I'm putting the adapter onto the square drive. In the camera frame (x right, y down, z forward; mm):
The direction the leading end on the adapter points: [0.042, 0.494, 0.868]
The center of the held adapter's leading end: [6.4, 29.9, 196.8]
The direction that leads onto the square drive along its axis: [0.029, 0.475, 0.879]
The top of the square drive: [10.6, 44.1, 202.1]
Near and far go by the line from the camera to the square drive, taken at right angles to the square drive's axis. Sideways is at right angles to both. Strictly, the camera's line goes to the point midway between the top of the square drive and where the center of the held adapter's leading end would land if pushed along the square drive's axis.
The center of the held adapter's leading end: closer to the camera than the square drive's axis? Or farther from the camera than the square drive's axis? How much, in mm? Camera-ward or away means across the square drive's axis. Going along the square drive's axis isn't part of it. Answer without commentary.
farther, 10 mm
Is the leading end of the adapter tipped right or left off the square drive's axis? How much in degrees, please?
right, 0.9°
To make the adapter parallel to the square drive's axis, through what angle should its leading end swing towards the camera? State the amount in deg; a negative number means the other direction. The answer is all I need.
-1.2
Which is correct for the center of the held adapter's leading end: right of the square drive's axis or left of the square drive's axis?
left
